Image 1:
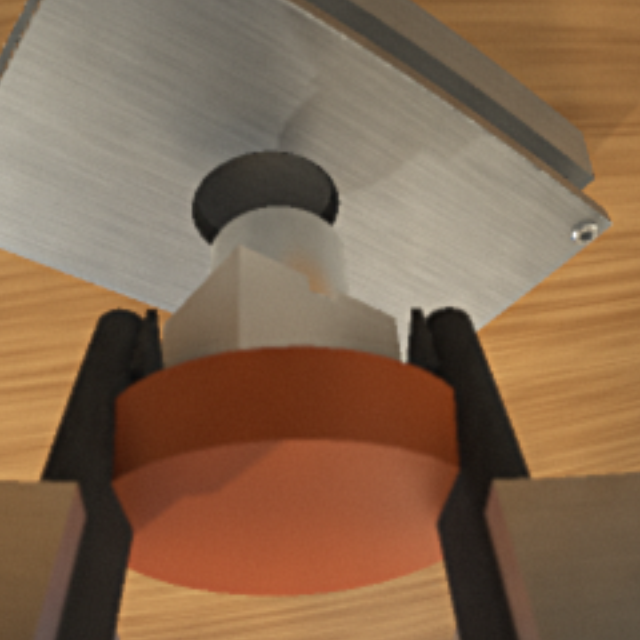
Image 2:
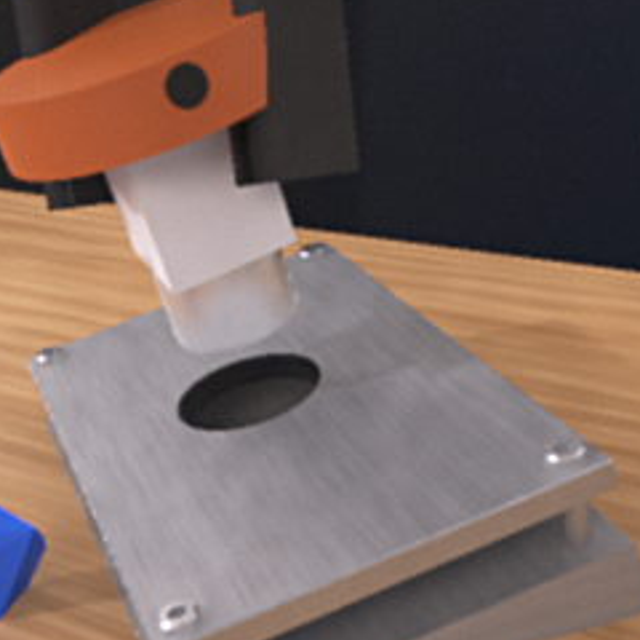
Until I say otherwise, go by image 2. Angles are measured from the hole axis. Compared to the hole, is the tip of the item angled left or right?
Right.
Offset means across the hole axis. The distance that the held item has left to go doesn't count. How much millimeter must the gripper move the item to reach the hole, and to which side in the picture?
2 mm to the left
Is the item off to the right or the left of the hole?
It's off to the right.
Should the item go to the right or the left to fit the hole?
It should go to the left.
